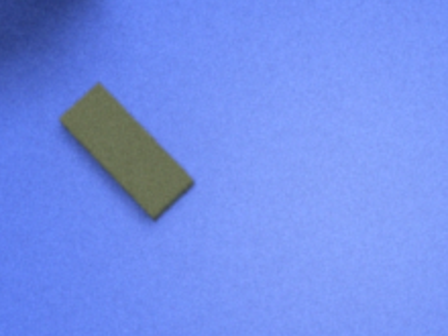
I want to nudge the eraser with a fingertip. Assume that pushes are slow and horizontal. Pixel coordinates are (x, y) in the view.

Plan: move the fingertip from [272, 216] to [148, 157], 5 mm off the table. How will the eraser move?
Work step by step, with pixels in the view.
In the view, it goes mostly left.
The center of mass is at [127, 151].
The push's line passes through the center of mass.
Pushing left, through the center of mass, slides it with almost no turn.
Answer: It slides along with almost no turn.
